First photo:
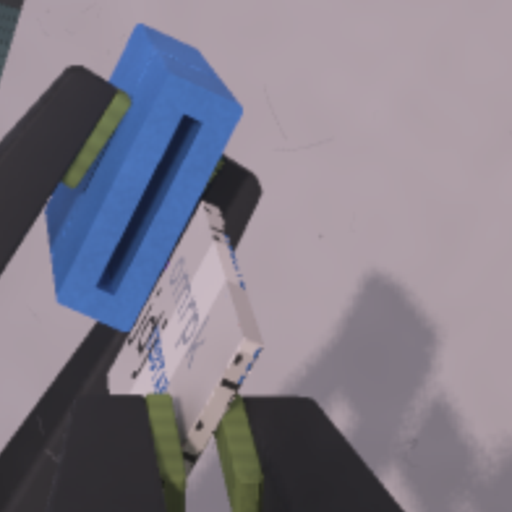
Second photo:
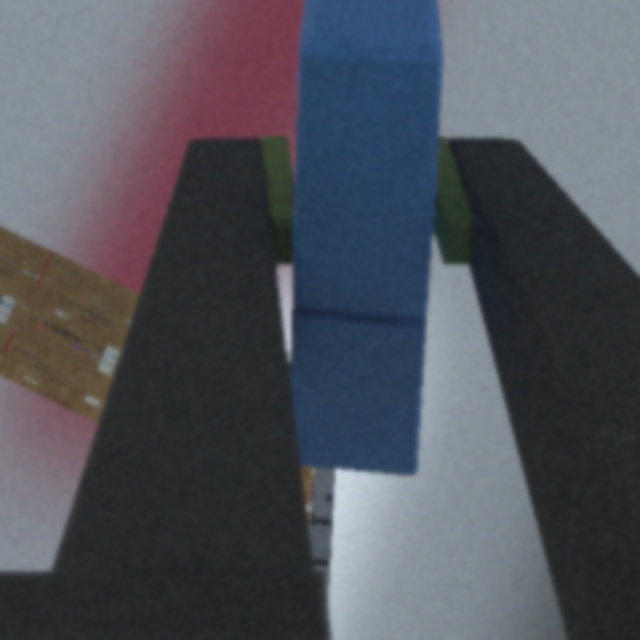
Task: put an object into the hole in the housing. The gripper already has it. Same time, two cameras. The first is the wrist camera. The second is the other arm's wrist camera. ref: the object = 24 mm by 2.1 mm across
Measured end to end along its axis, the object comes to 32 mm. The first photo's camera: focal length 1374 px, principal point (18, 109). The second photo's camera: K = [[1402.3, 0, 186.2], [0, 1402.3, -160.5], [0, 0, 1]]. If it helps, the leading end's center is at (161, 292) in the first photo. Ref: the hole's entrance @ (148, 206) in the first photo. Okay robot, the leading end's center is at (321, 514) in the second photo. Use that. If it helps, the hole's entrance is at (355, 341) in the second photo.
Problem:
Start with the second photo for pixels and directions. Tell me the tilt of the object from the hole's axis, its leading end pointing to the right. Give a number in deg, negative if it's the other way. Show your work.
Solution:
Leading end at (321, 514)
10 mm back along its center line: (317, 610)
If it were straight, that would be at (318, 602)
The difference has a component of 1.1 px to the left
At about 10.98 px/mm, that's 1.1 / 10.98 = 0.1 mm
Its back end leans asin(0.1 / 10) = 1° that way, so its leading end points to the right
=> 1
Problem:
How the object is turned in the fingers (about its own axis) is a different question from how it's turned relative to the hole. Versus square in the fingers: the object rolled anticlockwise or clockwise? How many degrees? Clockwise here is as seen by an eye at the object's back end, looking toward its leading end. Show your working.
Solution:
Across its leading end, its midline runs from (310, 513) to (333, 515)
Square in the fingers, that would run from (311, 509) to (332, 518)
So it's rolled about 25° clockwise
=> Clockwise, 25 deg
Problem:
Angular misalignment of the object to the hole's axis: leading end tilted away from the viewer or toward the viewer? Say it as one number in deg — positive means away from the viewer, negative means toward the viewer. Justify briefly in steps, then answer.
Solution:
Leading end at (321, 514)
10 mm back along its center line: (317, 610)
If it were straight, that would be at (318, 602)
The difference has a component of 8.3 px toward the viewer
At about 8.88 px/mm, that's 8.3 / 8.88 = 0.9 mm
Its back end leans asin(0.9 / 10) = 5° that way, so its leading end points away from the viewer
=> 5
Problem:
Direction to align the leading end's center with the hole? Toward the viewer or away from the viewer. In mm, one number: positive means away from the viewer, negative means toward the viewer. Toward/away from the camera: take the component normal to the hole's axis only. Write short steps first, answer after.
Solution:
The second photo: leading end at (321, 514), hole at (355, 341)
The first photo: leading end at (161, 292), hole at (148, 206)
Let g be the gap along the axis, d the offset away from the second photo's camera, and s the offset to the right in the second photo
s ≈ -2.3 mm
In the second photo it looks 14.9 mm out along the axis: 0.8 g - 0.6 d - 0.01 s = 14.9
In the first photo it looks -2.0 mm across the axis (right is positive): 0.72 d - 0.7 s = -2.0
Solving: g = 14.8 mm, d = -5.0 mm
=> 5.0
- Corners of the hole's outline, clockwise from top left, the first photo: (183, 113), (203, 122), (114, 295), (95, 287)
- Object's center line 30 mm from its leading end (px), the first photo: (190, 436)
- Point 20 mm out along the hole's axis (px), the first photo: (169, 261)
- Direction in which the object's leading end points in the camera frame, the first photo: [0.01, -0.32, 0.95]
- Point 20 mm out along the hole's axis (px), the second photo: (347, 520)
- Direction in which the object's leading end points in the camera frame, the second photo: [0.02, -0.98, -0.21]
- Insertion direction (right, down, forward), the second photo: [0.00, -0.95, -0.30]
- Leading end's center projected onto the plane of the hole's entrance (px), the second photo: (327, 376)
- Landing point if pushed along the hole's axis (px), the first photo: (147, 249)
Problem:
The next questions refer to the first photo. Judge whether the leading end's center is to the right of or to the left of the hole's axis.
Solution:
Left
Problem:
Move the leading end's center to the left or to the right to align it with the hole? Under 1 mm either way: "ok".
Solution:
Right
